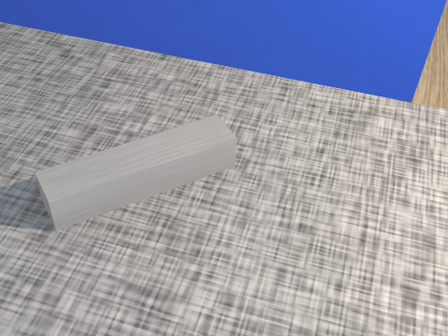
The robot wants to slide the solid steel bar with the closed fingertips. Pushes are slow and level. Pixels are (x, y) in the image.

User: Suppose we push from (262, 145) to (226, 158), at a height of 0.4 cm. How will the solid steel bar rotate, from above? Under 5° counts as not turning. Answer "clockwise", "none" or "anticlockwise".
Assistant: none
